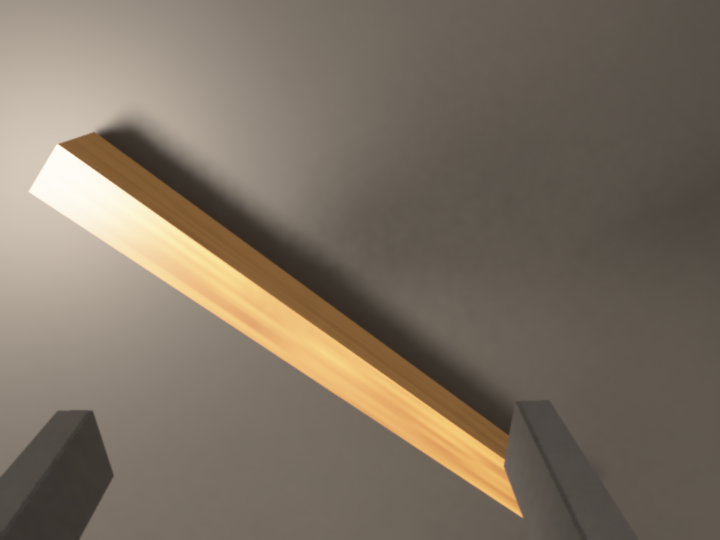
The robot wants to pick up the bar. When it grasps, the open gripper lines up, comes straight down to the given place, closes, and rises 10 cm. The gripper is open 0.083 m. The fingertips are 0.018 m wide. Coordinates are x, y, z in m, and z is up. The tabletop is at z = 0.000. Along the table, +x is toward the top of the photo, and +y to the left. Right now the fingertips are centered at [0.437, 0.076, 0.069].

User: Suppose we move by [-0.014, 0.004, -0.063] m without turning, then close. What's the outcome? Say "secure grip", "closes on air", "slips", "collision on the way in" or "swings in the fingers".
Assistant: secure grip

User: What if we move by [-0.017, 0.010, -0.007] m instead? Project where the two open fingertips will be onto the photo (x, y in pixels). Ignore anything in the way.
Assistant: [89, 475] and [445, 466]
